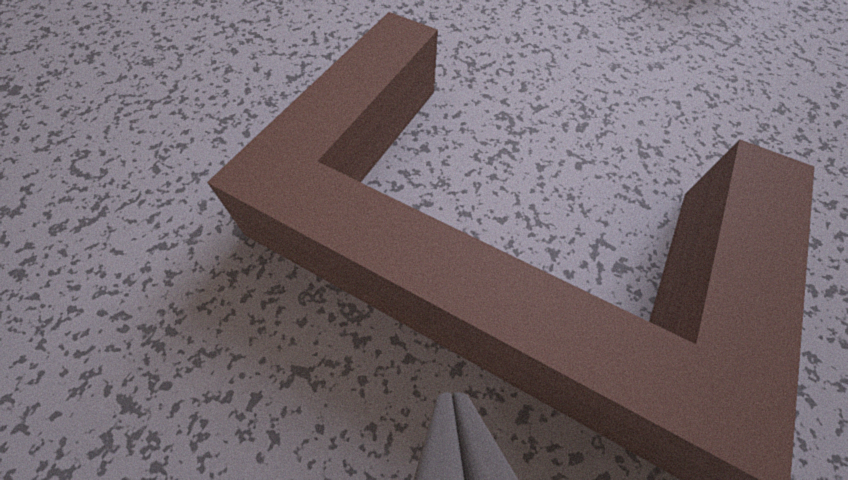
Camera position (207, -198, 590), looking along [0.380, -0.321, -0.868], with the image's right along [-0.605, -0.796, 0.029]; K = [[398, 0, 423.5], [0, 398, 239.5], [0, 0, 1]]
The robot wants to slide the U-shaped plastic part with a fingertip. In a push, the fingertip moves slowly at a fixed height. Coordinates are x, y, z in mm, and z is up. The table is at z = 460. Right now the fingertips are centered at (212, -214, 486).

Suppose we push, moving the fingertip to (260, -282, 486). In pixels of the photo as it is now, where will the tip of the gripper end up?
(514, 156)

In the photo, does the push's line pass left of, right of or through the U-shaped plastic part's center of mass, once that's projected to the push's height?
Through it

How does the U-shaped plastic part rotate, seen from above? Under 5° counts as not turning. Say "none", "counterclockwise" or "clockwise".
none
